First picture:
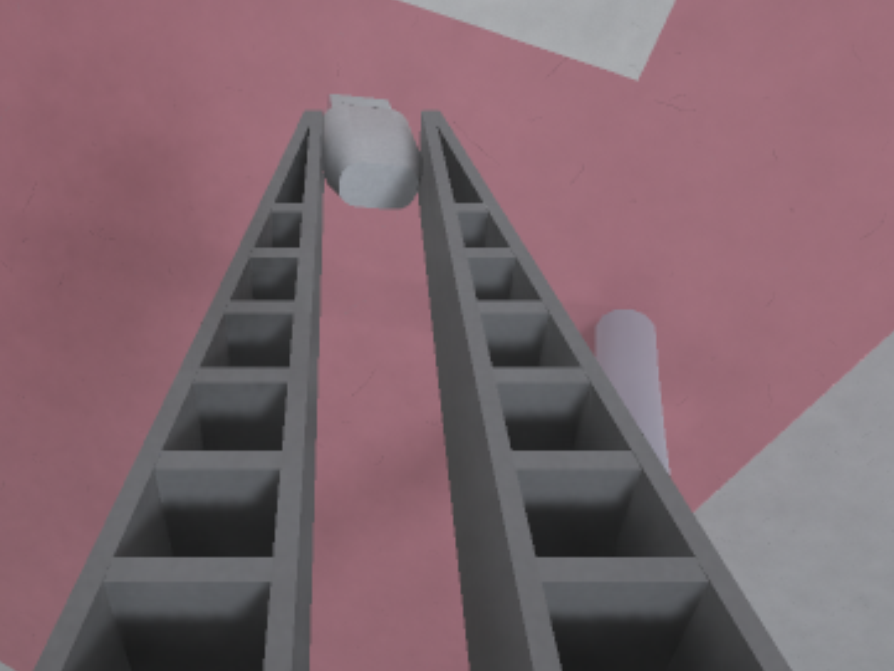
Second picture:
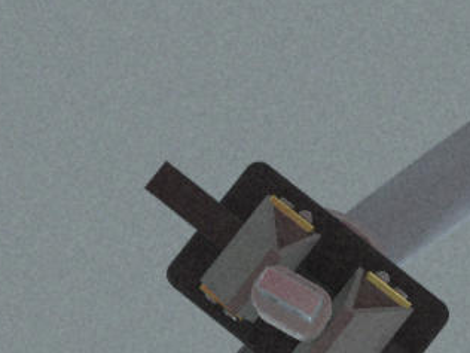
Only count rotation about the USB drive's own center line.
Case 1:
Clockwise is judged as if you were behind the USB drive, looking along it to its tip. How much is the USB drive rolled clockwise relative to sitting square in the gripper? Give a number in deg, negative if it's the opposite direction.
8.6
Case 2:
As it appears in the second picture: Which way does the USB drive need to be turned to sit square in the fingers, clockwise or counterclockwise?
Clockwise
